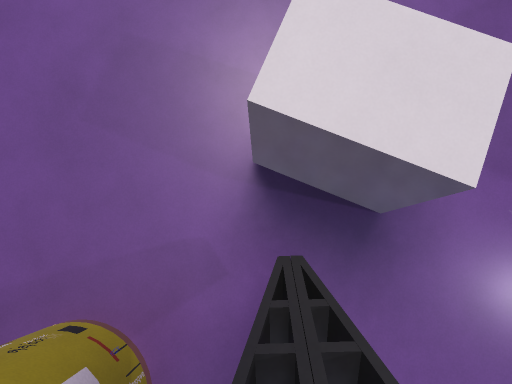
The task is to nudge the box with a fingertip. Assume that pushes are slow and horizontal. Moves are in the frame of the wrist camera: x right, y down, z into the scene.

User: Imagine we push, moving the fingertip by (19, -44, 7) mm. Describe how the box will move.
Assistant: It slides along with almost no turn.

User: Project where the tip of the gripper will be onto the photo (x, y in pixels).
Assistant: (337, 151)

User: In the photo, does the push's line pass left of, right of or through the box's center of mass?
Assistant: Through it

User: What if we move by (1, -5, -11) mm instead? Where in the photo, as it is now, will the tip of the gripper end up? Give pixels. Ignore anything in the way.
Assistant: (297, 267)

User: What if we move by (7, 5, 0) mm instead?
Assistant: (310, 287)

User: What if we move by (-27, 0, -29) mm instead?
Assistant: (200, 303)

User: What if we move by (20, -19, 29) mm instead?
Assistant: (326, 214)

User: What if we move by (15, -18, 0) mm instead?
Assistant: (332, 223)

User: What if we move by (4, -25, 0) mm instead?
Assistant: (300, 203)

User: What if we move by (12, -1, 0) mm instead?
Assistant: (324, 272)
